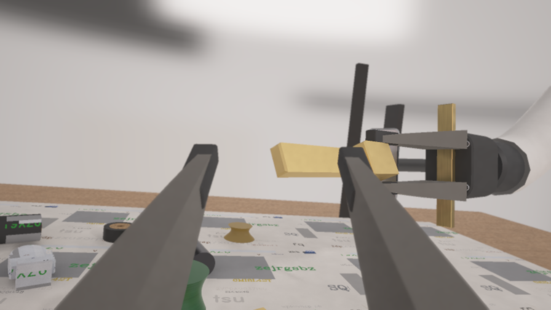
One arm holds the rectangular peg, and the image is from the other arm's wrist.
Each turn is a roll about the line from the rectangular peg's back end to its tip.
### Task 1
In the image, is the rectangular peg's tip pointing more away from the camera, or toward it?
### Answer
Toward
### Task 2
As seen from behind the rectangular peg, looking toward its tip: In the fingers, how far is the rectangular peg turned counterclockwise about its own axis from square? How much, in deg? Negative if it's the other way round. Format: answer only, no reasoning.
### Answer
-22
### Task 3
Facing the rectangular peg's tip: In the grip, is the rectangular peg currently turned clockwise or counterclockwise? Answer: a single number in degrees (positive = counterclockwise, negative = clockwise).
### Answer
22
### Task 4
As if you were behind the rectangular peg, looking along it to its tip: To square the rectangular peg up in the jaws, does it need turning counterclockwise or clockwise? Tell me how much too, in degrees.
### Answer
Counterclockwise, 22 deg
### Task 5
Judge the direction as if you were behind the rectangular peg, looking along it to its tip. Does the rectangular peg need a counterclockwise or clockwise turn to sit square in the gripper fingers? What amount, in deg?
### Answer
Counterclockwise, 22 deg
